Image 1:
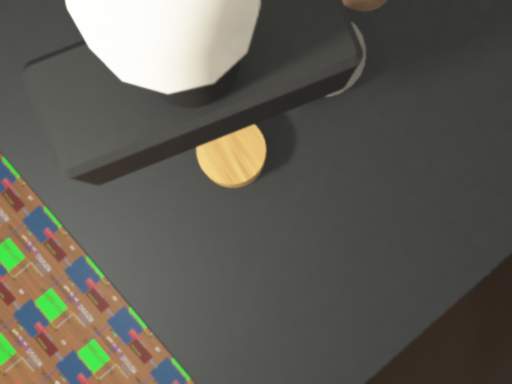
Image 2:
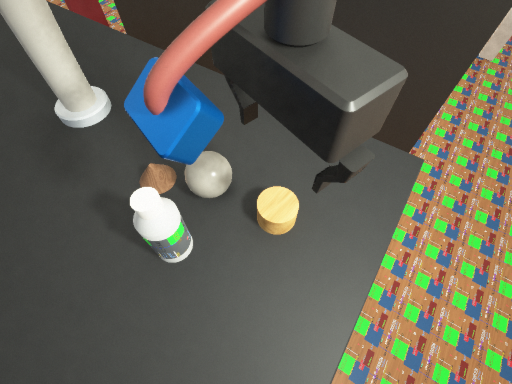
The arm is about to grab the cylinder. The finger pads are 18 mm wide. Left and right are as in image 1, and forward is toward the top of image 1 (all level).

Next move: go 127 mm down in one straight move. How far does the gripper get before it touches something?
All the way
